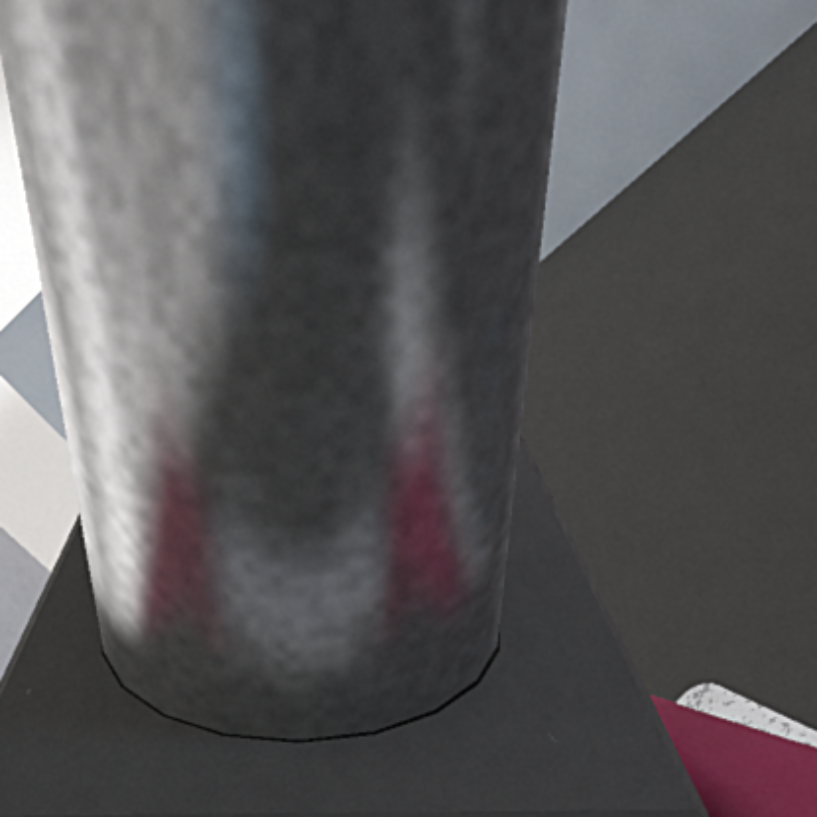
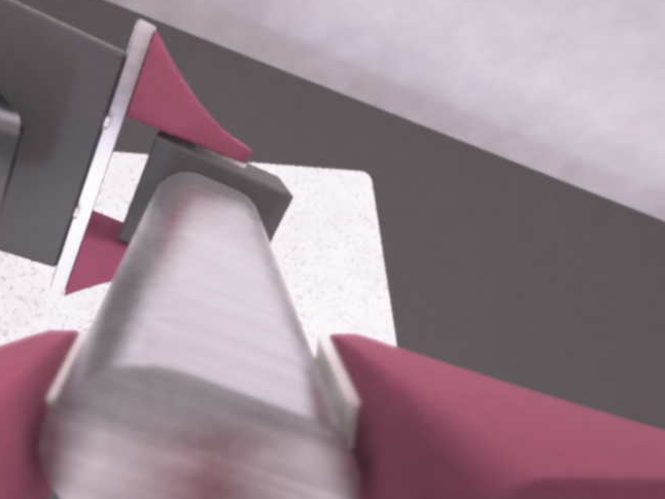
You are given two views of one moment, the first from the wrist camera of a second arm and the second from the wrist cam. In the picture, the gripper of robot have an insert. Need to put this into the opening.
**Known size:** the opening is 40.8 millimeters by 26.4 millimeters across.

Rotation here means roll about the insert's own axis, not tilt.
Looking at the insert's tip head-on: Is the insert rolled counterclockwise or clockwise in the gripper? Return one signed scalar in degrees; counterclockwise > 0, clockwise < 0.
+23
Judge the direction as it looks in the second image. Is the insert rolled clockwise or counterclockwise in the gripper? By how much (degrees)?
Clockwise, 23°
